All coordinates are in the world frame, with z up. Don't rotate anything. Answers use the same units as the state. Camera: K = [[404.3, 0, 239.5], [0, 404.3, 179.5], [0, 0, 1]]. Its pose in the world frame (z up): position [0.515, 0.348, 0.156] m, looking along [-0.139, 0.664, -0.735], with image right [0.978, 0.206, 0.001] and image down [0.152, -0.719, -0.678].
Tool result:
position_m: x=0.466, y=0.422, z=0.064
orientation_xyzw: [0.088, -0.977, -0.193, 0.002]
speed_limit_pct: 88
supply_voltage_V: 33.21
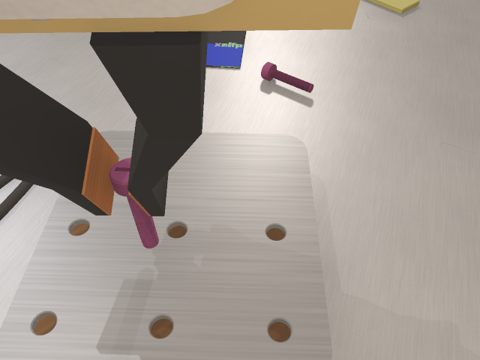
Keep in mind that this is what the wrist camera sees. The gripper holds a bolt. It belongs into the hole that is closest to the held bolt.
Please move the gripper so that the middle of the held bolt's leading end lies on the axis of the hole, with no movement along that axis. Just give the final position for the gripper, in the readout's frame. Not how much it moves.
x=0.471, y=0.433, z=0.064
